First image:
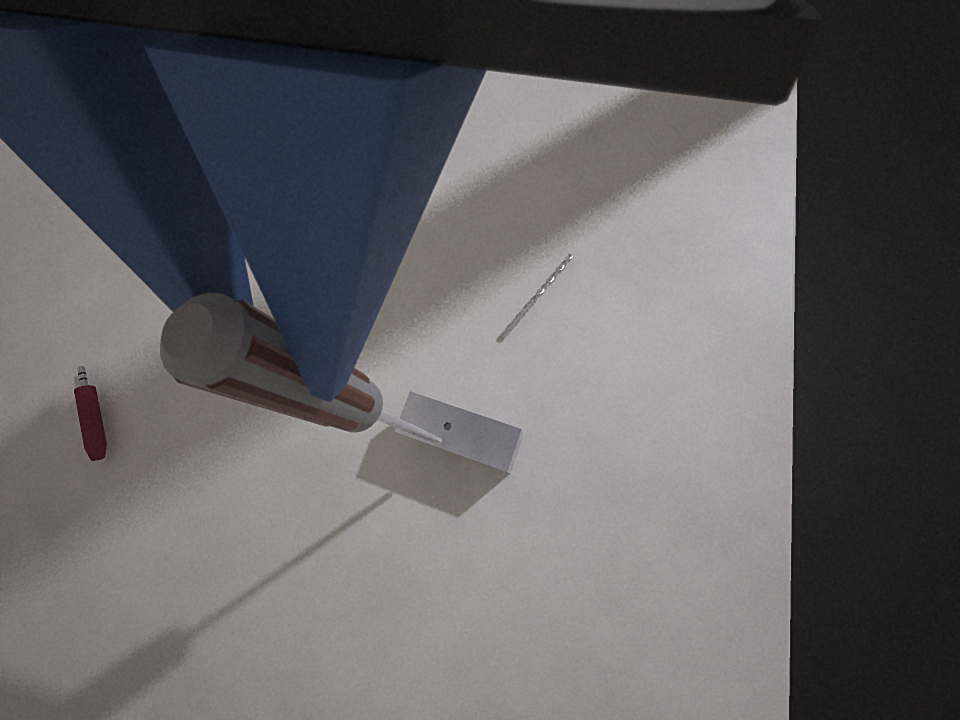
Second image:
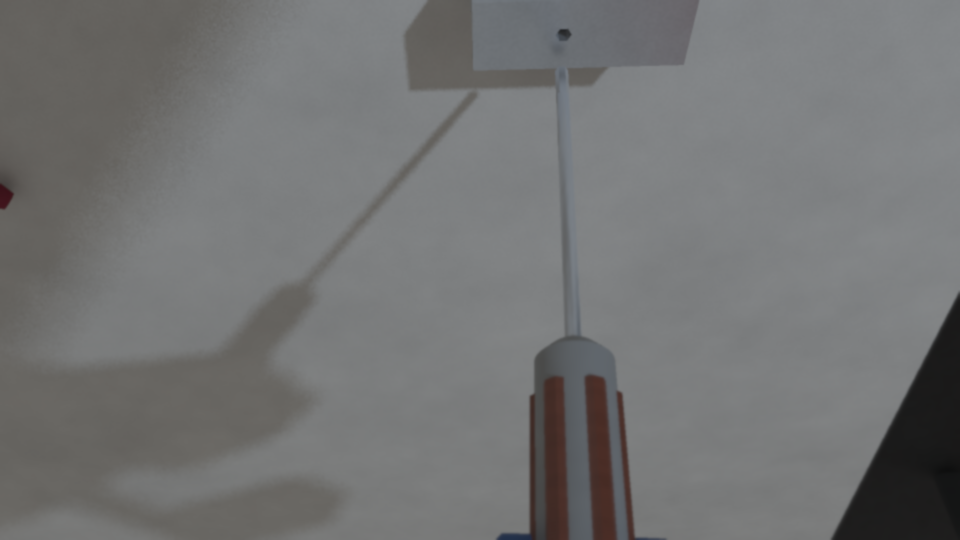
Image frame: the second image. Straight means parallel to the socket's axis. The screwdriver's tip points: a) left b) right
b
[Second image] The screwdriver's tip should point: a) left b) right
a
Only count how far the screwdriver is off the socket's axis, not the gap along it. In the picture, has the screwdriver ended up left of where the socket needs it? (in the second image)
Yes
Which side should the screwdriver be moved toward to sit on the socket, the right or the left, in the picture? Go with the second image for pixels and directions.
right
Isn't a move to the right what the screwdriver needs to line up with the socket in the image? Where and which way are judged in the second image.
Yes
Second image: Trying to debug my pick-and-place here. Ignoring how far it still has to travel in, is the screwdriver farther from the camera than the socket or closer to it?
Farther
